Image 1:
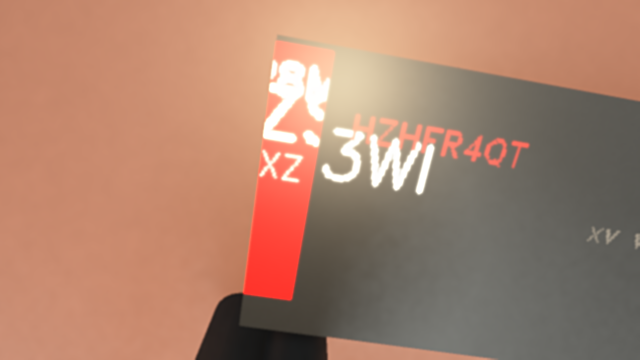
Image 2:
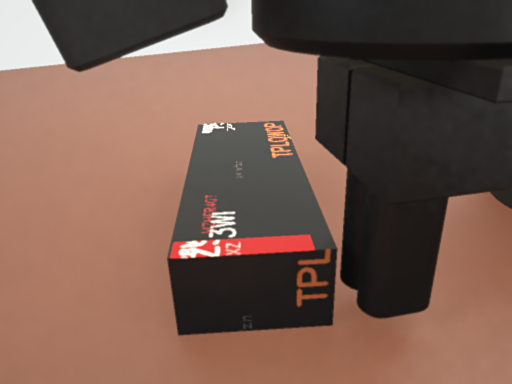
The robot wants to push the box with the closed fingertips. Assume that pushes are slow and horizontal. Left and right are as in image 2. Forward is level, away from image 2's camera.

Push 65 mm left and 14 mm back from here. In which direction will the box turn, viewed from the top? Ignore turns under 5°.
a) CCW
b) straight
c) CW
c
